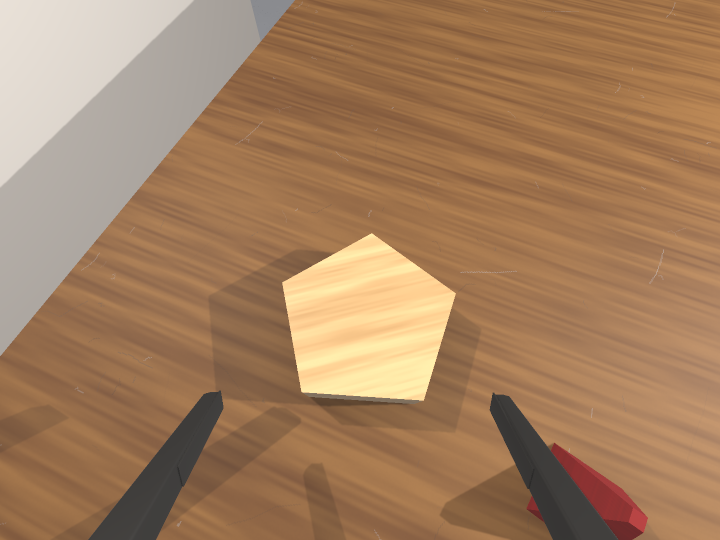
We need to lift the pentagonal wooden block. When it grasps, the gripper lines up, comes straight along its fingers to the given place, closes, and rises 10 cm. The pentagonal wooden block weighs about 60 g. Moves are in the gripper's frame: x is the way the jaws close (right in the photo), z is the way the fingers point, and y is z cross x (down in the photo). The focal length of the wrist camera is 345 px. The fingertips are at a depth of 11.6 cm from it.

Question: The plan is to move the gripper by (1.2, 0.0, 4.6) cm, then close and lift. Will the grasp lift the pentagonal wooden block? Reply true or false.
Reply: true

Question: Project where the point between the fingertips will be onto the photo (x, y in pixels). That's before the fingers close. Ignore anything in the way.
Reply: (383, 329)

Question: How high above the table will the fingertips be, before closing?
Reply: 1.5 cm

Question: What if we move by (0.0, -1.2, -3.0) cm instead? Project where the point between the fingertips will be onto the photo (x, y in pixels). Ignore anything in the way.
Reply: (356, 448)

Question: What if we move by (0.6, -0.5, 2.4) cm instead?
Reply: (371, 347)
